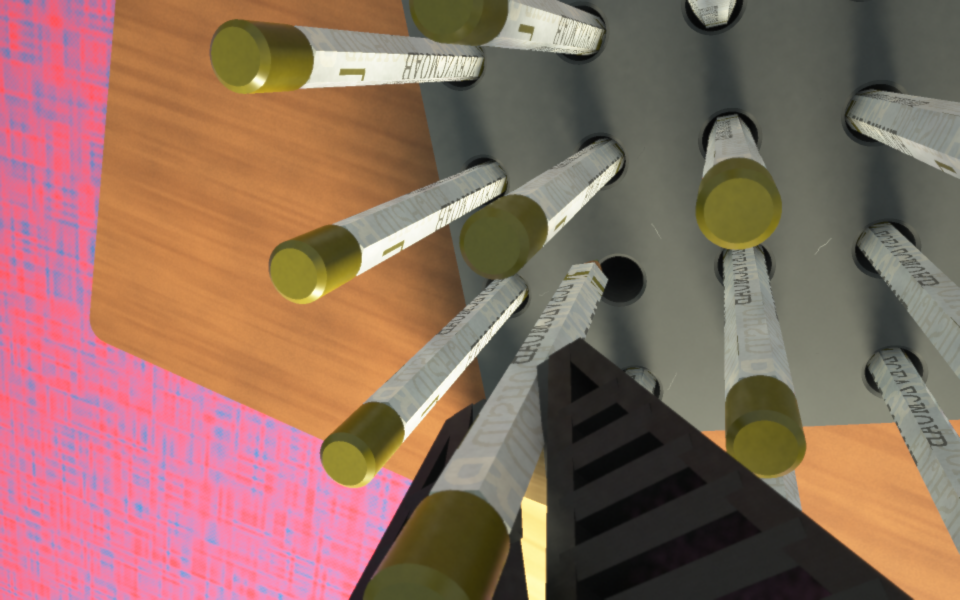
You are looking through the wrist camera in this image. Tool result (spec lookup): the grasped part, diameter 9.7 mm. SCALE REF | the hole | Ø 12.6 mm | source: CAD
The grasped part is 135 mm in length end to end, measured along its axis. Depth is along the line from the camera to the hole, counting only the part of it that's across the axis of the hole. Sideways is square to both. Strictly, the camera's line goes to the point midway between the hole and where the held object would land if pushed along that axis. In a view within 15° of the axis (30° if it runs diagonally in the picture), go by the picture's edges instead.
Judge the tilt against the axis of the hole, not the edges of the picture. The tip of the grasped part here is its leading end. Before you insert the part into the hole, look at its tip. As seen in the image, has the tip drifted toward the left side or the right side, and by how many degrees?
The left side, 2 degrees
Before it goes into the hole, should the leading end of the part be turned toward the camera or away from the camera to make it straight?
toward
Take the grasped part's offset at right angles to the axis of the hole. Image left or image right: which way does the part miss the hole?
Image left
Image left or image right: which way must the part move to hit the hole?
Image right
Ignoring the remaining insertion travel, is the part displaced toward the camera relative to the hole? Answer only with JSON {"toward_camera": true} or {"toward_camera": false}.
{"toward_camera": true}
